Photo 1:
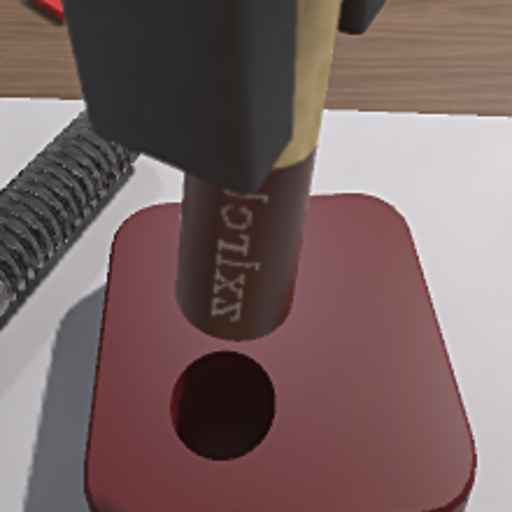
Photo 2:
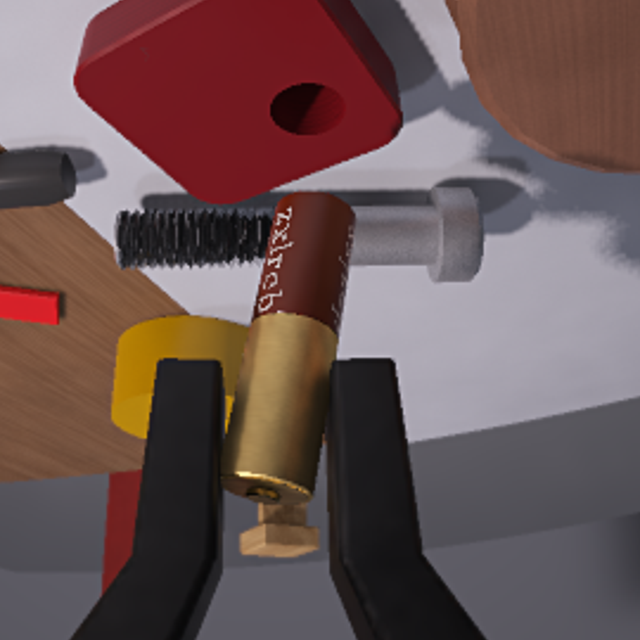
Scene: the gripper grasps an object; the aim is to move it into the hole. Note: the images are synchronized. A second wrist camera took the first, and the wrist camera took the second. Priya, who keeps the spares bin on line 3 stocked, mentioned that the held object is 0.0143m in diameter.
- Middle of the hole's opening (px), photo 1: (223,402)
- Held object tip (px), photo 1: (234,293)
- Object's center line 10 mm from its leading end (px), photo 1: (241,229)
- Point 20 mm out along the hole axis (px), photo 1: (219,320)
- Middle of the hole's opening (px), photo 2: (307,110)
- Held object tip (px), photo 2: (316,214)
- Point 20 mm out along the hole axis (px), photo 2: (311,188)
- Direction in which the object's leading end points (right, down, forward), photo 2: [0.18, -0.82, 0.55]
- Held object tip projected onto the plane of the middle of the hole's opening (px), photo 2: (310,101)
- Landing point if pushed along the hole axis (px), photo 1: (237,413)
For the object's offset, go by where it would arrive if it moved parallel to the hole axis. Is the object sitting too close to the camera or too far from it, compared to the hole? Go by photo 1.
Too close
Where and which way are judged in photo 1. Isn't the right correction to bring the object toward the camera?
No
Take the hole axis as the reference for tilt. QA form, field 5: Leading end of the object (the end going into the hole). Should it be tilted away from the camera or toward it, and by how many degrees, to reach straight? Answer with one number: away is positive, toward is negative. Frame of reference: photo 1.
8.6°
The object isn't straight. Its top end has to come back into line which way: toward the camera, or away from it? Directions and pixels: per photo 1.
toward
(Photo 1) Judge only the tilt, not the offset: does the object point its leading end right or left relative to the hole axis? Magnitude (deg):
Left, 6.2°
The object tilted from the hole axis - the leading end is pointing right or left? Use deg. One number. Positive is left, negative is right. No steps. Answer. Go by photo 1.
+6.2
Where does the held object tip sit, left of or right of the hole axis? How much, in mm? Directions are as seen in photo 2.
Right, 1 mm
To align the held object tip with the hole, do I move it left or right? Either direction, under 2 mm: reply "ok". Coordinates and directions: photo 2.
ok
